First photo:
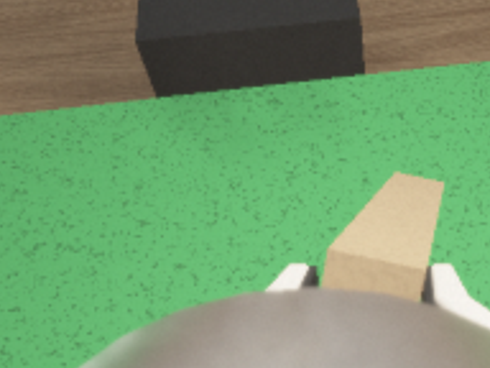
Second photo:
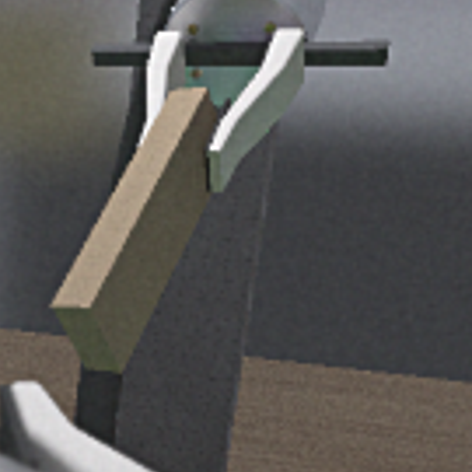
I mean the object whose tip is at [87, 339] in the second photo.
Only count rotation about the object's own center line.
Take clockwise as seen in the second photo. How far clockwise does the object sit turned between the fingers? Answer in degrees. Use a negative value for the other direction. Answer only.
-11

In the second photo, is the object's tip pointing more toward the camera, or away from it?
Toward
